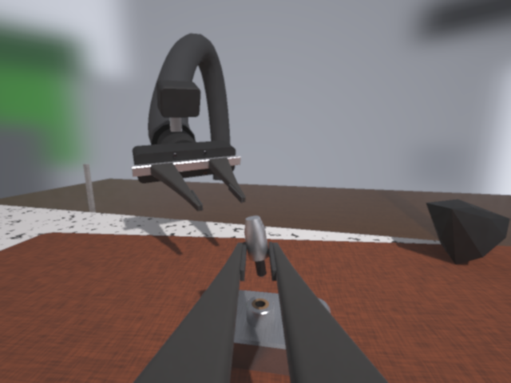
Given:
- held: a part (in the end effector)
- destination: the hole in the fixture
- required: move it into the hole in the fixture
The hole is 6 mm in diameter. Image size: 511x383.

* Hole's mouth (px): (260, 303)
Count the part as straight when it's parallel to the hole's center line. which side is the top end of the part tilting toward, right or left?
left
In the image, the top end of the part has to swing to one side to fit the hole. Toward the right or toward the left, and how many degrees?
Toward the right, 9°
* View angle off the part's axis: 62 degrees
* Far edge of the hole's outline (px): (260, 300)
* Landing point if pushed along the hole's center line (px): (261, 304)
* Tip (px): (261, 275)
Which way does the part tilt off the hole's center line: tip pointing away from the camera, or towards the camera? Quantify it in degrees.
2 degrees towards
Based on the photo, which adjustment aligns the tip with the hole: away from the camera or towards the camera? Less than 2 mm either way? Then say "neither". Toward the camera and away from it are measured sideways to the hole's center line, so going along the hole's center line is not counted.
neither
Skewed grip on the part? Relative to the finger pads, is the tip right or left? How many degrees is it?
9 degrees right
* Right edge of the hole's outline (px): (265, 303)
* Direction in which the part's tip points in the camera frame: [0.15, 0.97, 0.17]
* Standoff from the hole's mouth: 17.9 mm
